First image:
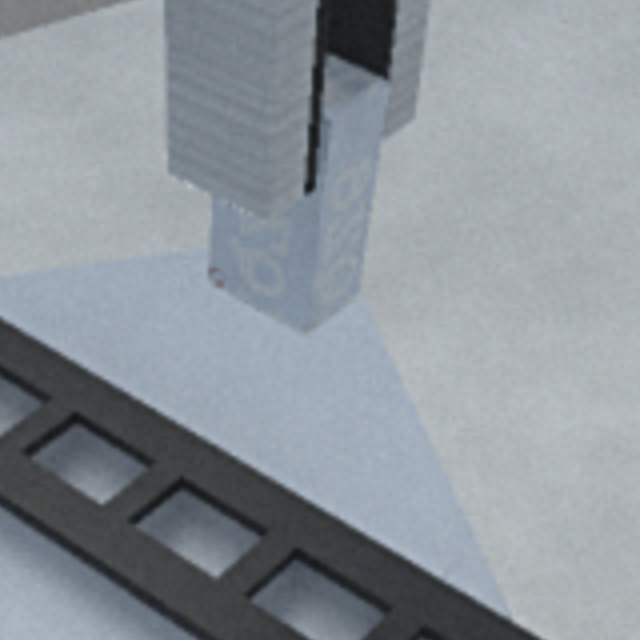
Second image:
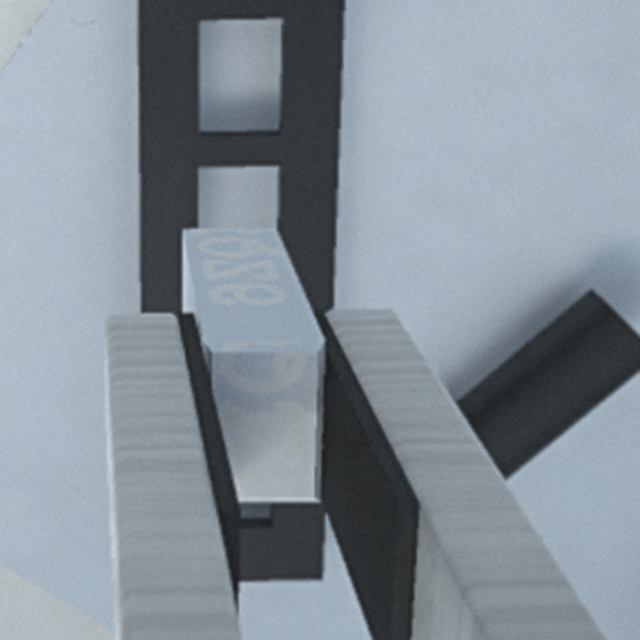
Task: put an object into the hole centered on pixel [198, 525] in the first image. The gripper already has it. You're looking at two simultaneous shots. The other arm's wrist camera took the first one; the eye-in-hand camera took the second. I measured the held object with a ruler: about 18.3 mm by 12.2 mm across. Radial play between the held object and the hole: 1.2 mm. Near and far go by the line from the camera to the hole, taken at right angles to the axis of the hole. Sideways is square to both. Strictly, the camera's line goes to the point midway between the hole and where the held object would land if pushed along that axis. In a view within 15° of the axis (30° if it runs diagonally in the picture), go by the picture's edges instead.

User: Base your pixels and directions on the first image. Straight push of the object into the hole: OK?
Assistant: No. Swing the object's rear end 2.0° left, pivoting on its tip. Shift the object 12.2 mm left and 1.2 mm to the near side. Then push it straight in.
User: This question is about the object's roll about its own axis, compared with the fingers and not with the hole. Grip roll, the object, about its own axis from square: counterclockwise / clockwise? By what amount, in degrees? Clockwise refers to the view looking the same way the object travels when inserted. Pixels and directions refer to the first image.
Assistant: 0.0°
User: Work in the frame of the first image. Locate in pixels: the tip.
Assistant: [282, 294]
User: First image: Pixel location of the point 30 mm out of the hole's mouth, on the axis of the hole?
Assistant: [198, 389]
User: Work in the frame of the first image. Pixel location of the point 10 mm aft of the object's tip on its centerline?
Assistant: [288, 235]
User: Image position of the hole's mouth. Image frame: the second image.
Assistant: [239, 222]
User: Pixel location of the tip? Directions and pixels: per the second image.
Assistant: [227, 291]
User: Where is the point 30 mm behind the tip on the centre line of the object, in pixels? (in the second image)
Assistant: [258, 406]
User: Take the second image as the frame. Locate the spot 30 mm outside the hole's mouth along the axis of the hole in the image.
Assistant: [268, 294]
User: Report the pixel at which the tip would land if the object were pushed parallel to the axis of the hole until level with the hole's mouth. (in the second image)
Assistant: [191, 176]
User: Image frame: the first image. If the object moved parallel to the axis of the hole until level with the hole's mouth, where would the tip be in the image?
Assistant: [269, 522]
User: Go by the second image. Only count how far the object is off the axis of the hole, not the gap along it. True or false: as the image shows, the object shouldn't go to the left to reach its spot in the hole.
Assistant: True
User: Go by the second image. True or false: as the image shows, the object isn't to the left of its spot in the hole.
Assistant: False
